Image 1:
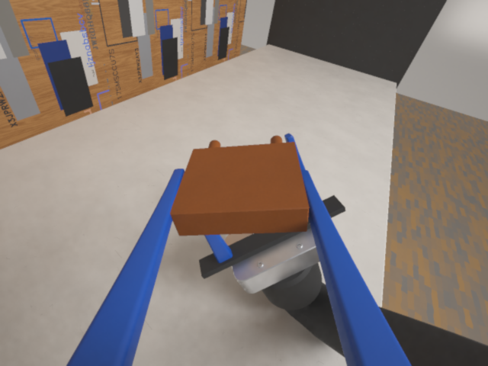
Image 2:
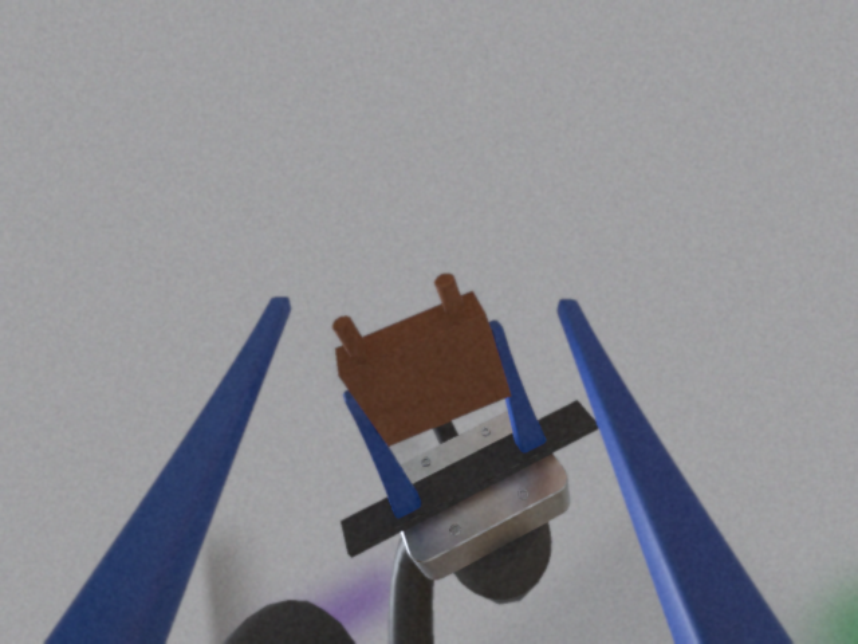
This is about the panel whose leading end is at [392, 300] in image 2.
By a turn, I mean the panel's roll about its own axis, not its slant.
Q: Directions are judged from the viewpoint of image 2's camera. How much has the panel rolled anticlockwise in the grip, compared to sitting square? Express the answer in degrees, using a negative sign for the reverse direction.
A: -7

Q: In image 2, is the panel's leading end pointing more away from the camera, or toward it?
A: Toward

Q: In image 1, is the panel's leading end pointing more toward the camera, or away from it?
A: Away

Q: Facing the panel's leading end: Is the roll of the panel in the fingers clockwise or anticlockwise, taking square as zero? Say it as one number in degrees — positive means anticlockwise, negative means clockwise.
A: -7

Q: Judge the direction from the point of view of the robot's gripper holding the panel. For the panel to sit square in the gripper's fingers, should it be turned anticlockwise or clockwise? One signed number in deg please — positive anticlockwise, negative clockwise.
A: -7

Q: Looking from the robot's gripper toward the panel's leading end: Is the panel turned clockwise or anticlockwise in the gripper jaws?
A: Anticlockwise
